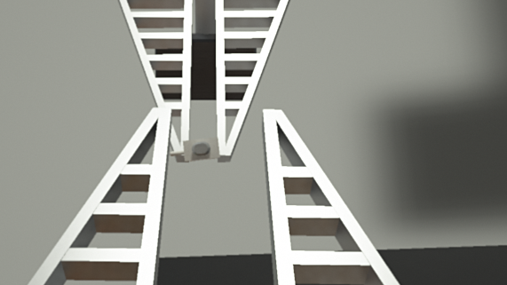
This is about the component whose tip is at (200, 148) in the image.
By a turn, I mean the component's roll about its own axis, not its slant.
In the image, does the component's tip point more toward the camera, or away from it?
Toward
